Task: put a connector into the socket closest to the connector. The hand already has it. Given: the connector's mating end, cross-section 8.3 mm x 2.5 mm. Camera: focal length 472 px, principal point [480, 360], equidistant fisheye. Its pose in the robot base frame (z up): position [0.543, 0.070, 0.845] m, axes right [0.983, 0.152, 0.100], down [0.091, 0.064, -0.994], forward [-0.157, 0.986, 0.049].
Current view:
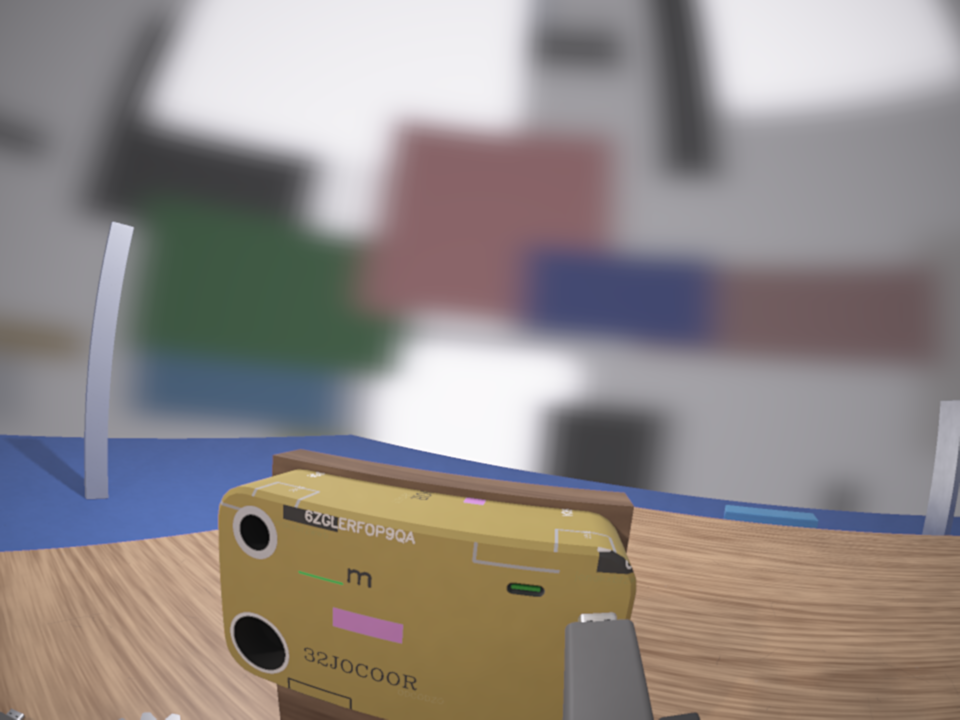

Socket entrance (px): [525, 589]
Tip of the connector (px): [597, 617]
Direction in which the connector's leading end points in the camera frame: [0.17, -0.04, 0.99]
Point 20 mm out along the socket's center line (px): [518, 630]
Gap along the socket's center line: 8.7 mm
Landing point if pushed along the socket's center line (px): [594, 600]
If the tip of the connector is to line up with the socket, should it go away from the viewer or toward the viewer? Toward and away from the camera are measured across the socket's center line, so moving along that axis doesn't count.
Toward
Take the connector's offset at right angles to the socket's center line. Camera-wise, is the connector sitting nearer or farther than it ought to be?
farther
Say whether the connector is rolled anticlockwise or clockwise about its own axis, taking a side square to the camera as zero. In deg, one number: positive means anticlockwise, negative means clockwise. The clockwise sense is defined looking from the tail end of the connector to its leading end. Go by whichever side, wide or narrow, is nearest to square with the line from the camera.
-6
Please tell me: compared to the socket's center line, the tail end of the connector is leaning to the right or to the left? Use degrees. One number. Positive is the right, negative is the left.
-1
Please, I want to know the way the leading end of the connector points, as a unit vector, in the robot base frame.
[0.00, 0.99, 0.10]
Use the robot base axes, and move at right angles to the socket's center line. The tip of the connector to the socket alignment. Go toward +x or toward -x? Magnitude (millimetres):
16.2 mm -x
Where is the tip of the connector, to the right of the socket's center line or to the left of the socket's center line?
Right
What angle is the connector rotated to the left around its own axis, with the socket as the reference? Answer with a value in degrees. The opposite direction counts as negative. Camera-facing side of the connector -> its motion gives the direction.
9
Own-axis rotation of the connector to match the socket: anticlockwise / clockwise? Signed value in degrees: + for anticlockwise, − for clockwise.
-9
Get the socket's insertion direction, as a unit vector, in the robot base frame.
[0.00, 1.00, 0.00]
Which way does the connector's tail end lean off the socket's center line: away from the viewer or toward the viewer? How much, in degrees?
6° away
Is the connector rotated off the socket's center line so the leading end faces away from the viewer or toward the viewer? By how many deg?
6° toward
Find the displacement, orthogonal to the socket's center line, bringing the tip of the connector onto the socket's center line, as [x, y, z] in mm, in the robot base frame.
[-16.2, 0.0, 1.1]
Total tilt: 6°
